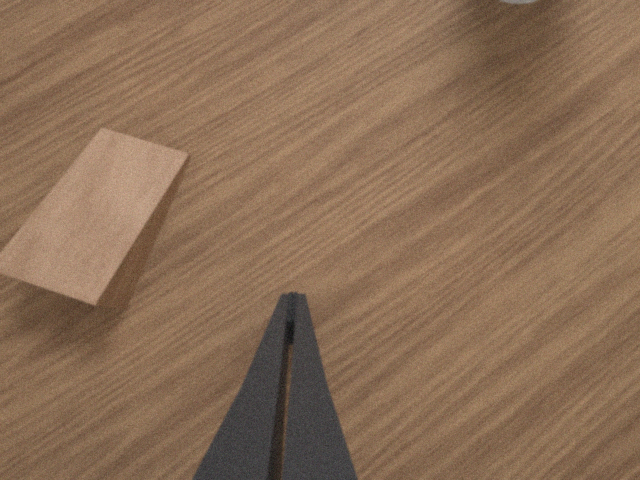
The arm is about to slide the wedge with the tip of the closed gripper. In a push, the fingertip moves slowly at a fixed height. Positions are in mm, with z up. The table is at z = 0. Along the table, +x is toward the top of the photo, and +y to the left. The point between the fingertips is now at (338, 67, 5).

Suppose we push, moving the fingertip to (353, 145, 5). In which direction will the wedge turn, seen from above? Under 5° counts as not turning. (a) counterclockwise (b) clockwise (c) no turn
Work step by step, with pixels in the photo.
The push goes from (294, 303) to (82, 262).
In the photo, it goes mostly left.
The center of mass is at (96, 229). Projected to the push's height, it's at (100, 231).
The push's line passes below the center of mass.
Pushing left, below the center of mass, turns it clockwise.
Answer: b
